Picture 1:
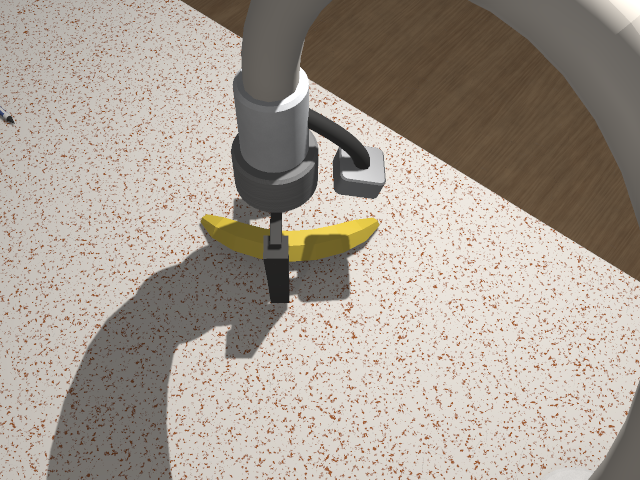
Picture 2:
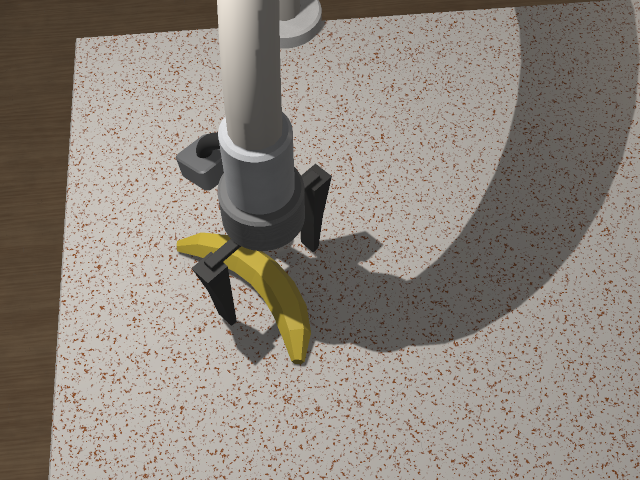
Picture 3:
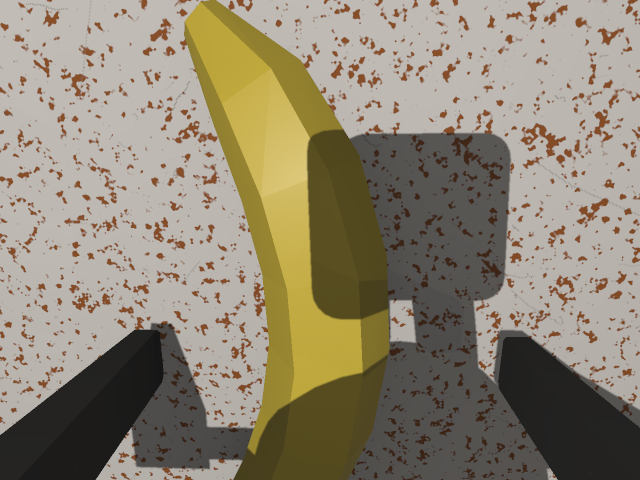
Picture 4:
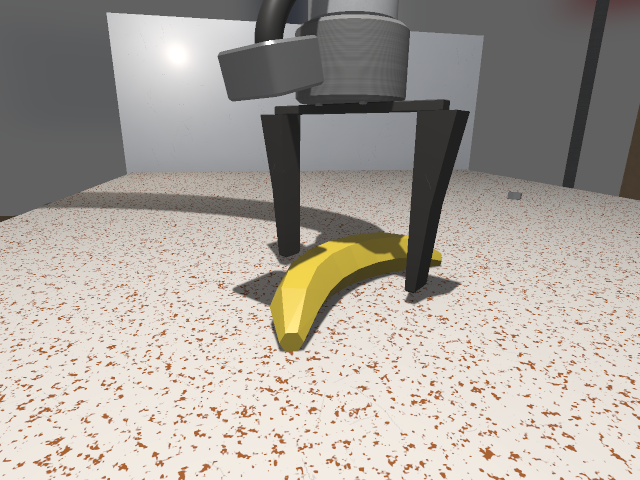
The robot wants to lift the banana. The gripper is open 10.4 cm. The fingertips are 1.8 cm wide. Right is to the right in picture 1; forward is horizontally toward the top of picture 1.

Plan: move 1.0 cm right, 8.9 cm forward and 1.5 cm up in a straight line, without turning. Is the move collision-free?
No.
